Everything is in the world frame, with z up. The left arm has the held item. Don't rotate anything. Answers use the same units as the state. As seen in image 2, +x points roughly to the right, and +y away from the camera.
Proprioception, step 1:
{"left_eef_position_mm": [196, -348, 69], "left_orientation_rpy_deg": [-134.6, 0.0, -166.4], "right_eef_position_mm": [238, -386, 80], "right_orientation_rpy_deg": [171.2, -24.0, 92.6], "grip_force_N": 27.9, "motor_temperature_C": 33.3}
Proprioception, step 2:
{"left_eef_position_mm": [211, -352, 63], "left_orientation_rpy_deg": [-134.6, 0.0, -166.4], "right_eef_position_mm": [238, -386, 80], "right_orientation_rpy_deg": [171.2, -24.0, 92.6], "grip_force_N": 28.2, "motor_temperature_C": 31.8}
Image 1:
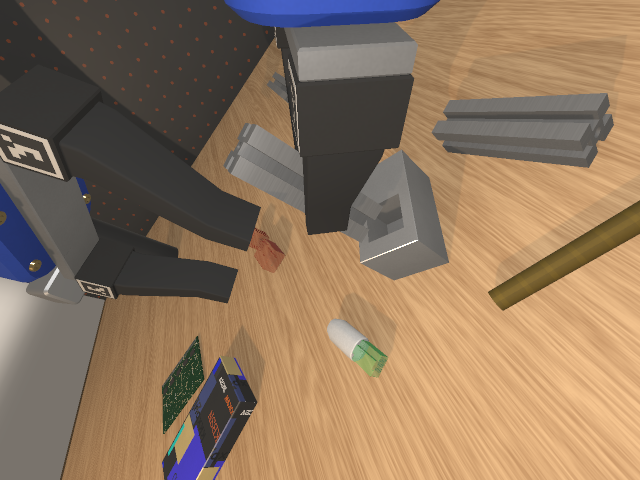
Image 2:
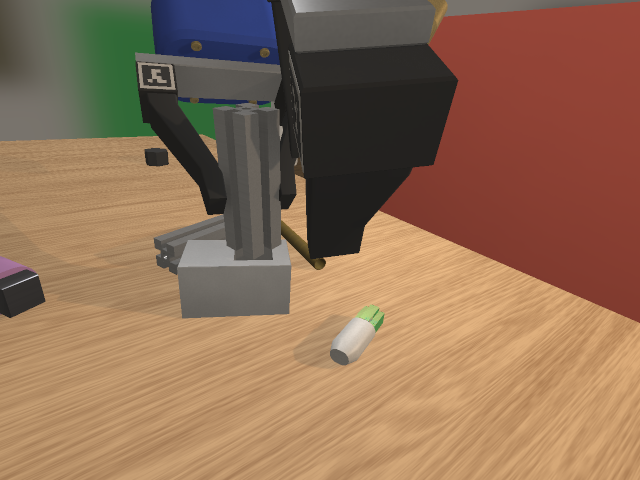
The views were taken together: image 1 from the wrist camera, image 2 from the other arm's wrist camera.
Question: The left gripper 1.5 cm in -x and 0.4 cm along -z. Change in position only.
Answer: [-15, 0, -4]
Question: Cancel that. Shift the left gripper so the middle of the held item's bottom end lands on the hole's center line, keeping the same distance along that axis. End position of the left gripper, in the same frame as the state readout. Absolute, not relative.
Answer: [211, -344, 63]
